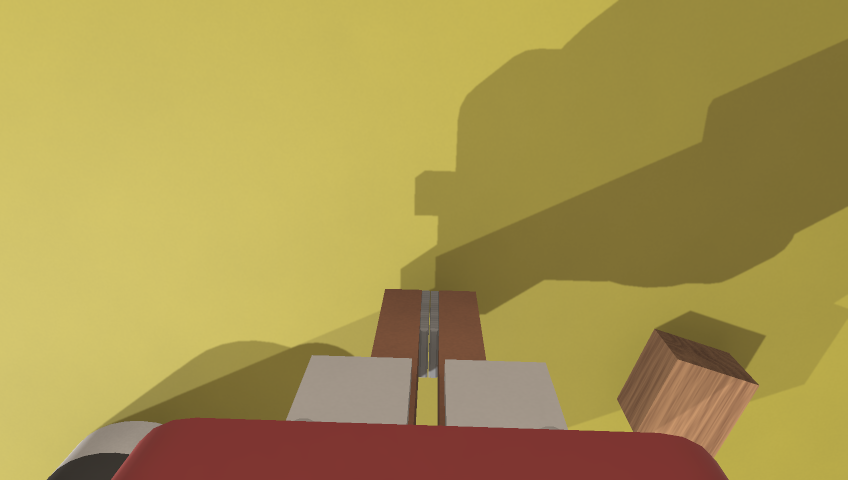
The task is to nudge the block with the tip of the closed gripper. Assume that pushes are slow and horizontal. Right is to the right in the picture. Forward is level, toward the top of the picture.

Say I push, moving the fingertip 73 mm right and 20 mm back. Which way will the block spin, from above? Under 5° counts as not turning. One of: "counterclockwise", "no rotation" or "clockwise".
clockwise
